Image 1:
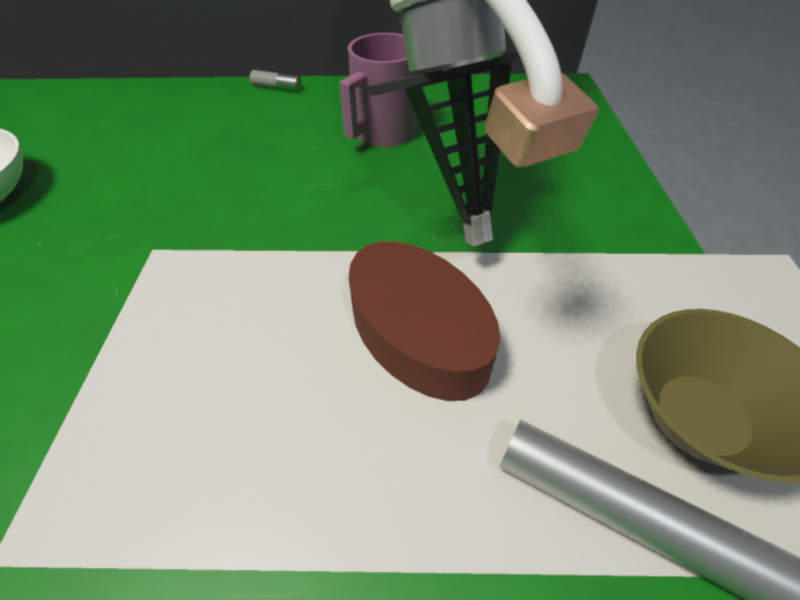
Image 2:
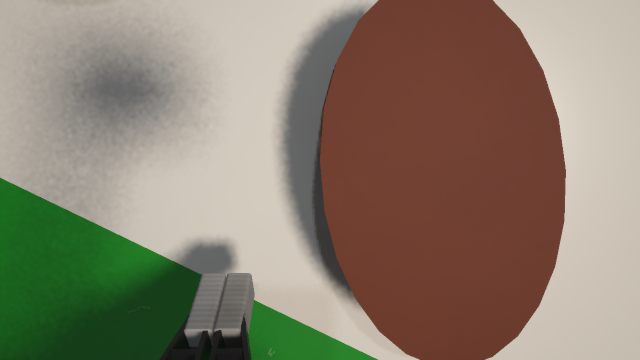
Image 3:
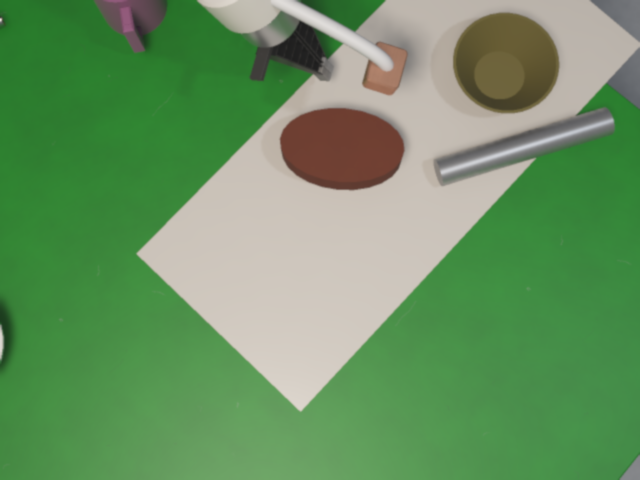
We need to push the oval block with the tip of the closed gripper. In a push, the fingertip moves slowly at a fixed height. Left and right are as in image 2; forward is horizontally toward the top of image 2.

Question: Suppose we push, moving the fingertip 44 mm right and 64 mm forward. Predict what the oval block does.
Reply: It slides, and turns clockwise by about 20° (seen from above).

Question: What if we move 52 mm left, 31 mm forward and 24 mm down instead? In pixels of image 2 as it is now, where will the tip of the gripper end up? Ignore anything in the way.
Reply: [115, 191]

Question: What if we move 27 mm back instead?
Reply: [232, 349]

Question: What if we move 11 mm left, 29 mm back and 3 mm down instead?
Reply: [206, 350]
